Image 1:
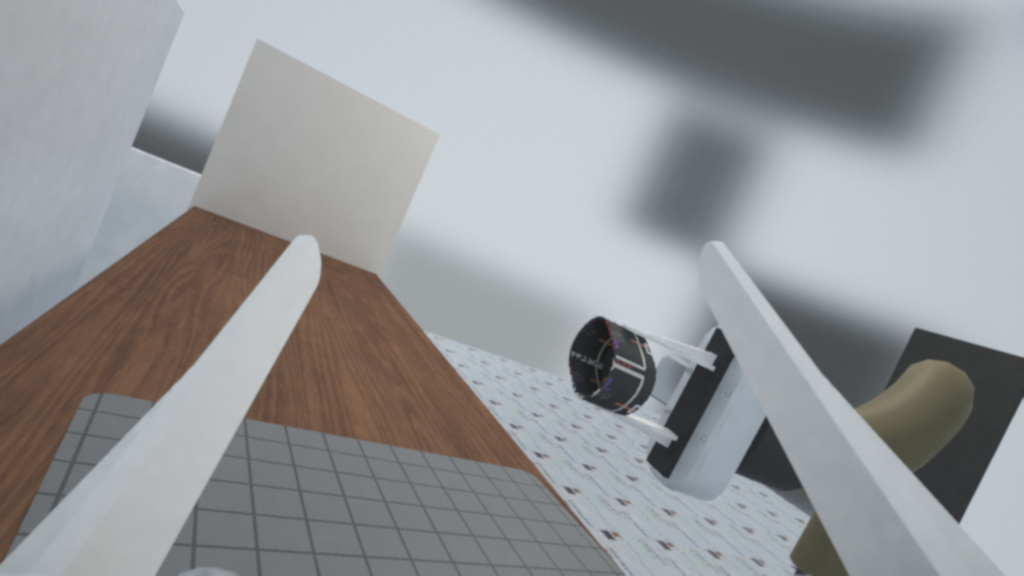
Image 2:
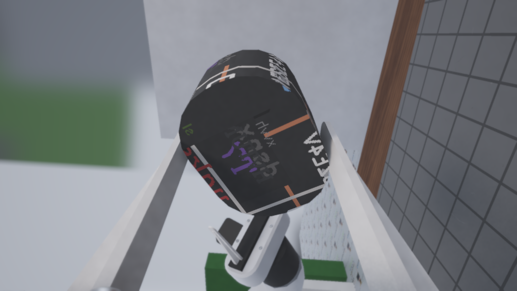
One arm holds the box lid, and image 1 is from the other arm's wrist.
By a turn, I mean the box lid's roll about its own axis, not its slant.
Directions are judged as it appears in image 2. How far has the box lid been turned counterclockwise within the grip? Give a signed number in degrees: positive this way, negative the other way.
29
